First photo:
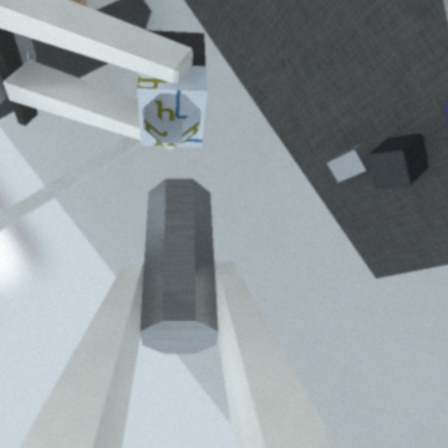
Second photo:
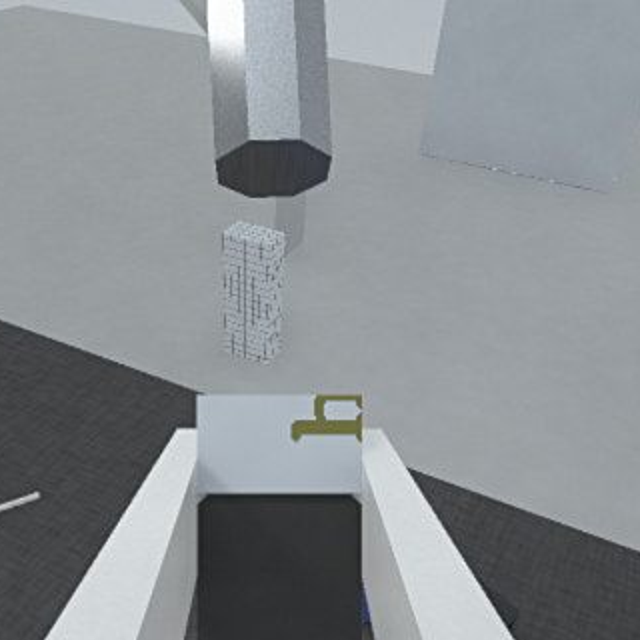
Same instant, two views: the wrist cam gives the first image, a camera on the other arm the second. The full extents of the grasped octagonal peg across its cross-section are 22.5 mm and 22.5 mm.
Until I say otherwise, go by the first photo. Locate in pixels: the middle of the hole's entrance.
(171, 120)
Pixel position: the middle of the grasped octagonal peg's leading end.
(179, 201)
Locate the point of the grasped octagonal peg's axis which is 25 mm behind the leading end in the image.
(179, 255)
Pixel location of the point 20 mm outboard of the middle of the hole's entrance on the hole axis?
(171, 152)
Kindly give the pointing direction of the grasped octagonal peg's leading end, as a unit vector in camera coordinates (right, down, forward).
[-0.01, -0.84, 0.54]
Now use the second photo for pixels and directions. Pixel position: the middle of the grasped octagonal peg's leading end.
(273, 171)
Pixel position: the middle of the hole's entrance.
(279, 406)
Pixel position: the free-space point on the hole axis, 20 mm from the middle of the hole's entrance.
(279, 302)
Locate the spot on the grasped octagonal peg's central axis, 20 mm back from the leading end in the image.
(268, 71)
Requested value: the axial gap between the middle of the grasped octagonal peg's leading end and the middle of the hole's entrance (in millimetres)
47.4
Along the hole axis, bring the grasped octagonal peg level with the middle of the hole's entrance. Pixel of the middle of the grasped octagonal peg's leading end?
(273, 408)
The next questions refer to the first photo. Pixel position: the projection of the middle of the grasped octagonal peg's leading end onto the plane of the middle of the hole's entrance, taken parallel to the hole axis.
(179, 117)
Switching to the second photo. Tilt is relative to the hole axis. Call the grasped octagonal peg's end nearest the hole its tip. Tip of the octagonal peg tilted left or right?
Right
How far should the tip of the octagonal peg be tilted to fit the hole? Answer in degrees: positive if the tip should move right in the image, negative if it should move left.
-3°
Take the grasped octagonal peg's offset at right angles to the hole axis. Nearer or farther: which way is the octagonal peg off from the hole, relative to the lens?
Farther
